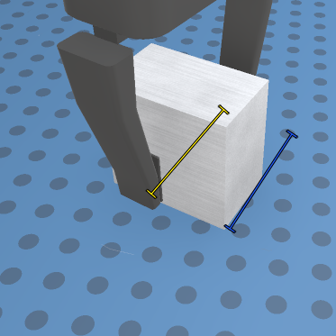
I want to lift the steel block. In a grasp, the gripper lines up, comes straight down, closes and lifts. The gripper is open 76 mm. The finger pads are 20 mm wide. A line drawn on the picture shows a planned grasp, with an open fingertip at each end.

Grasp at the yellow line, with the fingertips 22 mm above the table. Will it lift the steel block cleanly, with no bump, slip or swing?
Yes.
